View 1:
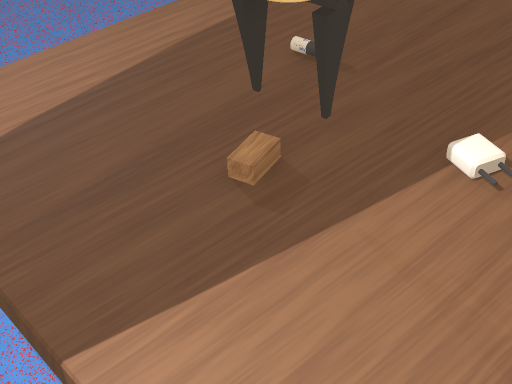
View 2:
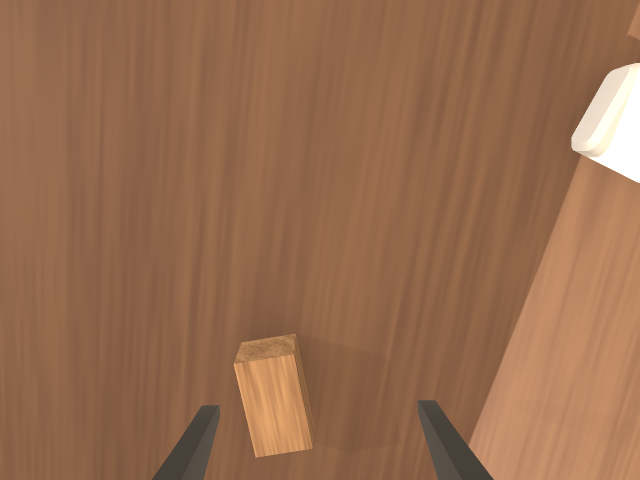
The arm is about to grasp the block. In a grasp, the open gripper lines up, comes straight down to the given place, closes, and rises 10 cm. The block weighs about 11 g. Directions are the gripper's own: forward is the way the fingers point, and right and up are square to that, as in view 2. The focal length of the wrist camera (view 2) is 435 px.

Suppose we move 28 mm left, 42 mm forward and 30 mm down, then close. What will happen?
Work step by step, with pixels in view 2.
Open fingertips: (178, 414) and (325, 411)
Their height above the table: 12 mm
Way in: clear.
The fingers overlap it by 6 mm from their tips.
Width at the pads: 23 mm
Once gripped, the pads press on it head-on.
Weight: about 11 g
Center of mass: (276, 394), 7 mm horizontally from the middle of where it's gripped
The pads can hold that.
Answer: It's held firmly, and lifts cleanly.

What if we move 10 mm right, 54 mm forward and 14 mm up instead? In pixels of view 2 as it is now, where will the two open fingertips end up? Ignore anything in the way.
(267, 301) and (412, 298)

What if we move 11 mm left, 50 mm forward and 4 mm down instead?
(219, 346) and (364, 343)

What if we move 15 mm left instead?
(171, 410) and (370, 406)

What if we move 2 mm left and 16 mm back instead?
(200, 445) and (424, 440)
